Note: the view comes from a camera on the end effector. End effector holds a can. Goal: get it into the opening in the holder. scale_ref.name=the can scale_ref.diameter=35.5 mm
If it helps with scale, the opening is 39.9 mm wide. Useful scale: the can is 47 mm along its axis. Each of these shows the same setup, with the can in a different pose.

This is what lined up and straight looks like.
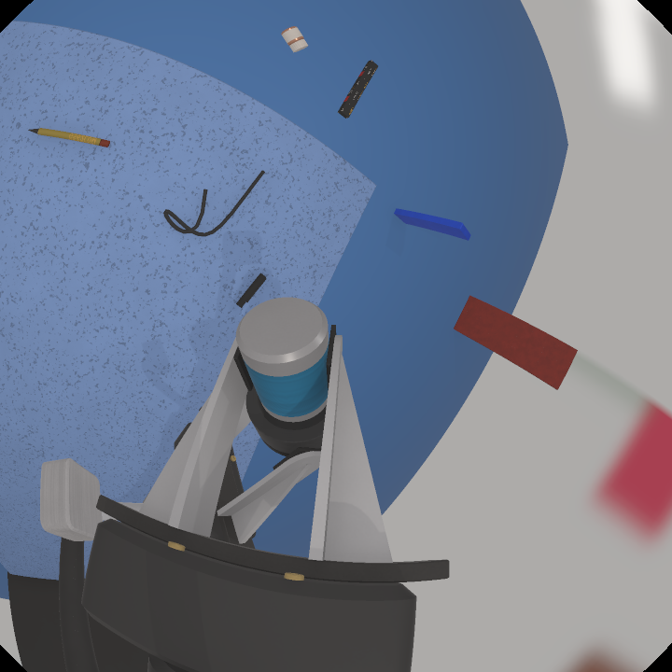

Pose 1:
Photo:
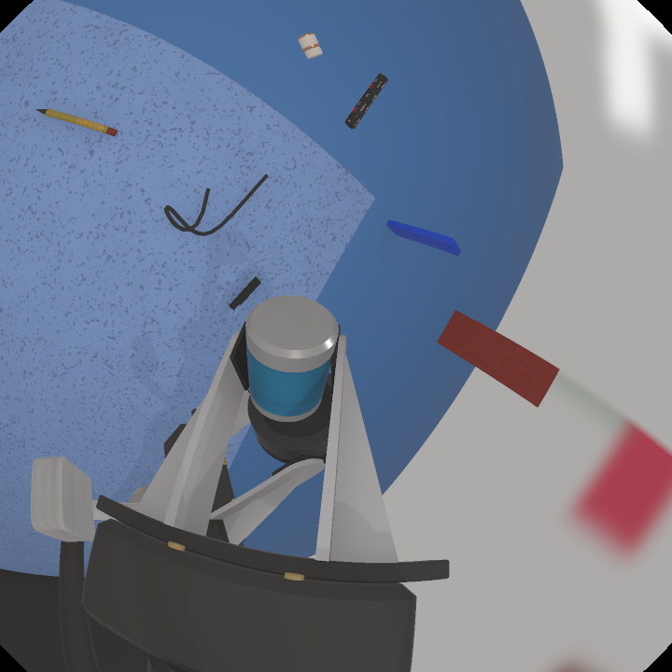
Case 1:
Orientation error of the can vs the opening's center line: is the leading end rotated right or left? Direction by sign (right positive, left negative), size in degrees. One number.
-7
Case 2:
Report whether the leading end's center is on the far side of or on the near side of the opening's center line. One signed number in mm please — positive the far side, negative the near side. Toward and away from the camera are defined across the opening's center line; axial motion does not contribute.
1
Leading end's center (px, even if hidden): (286, 392)
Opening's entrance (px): (297, 402)
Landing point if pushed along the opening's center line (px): (287, 401)
